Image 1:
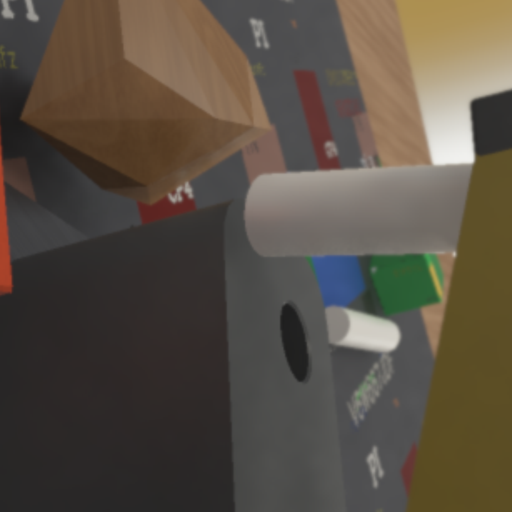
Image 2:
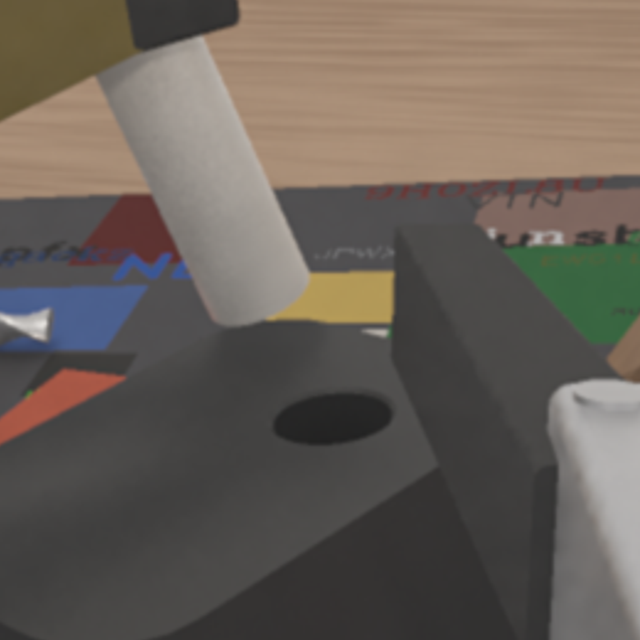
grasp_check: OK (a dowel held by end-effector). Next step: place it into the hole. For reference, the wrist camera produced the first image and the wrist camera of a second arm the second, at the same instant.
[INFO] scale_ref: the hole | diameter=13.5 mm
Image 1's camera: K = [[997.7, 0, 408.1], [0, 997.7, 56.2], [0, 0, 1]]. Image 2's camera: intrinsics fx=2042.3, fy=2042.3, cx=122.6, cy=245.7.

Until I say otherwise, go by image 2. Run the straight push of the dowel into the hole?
Not yet. Tilt the dowel's back end 15° right and 7° away from the camera, pivoting on its tip. Shift the dowel 6.7 mm right and 25.8 mm towards the camera. Then push it straight in.
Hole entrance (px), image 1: (296, 341)
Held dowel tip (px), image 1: (266, 215)
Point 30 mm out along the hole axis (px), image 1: (460, 300)
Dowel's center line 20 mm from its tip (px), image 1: (378, 210)
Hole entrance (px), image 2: (332, 415)
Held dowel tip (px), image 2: (259, 293)
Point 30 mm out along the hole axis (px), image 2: (302, 165)
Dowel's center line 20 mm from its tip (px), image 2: (196, 159)
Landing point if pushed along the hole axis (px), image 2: (264, 331)
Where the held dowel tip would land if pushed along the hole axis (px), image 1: (237, 223)
